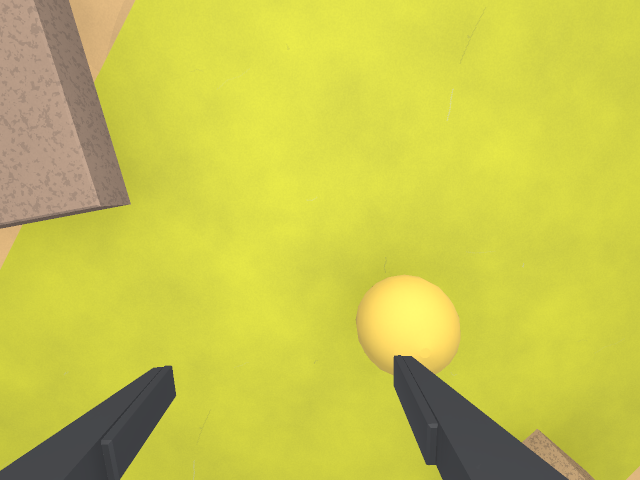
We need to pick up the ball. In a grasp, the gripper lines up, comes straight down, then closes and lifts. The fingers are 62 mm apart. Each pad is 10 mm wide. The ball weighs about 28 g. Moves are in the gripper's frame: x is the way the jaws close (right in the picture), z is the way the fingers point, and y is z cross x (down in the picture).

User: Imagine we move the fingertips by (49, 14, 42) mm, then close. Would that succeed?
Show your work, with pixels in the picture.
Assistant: Open fingertips: (336, 339) and (474, 333)
Their height above the table: 25 mm
Way in: clear.
The fingers overlap it by 20 mm from their tips.
Width at the pads: 43 mm
Once gripped, the pads press on it about 10° from head-on.
Weight: about 28 g
Center of mass: (405, 324), 4 mm horizontally from the middle of where it's gripped
The pads can hold that.
Answer: Yes.
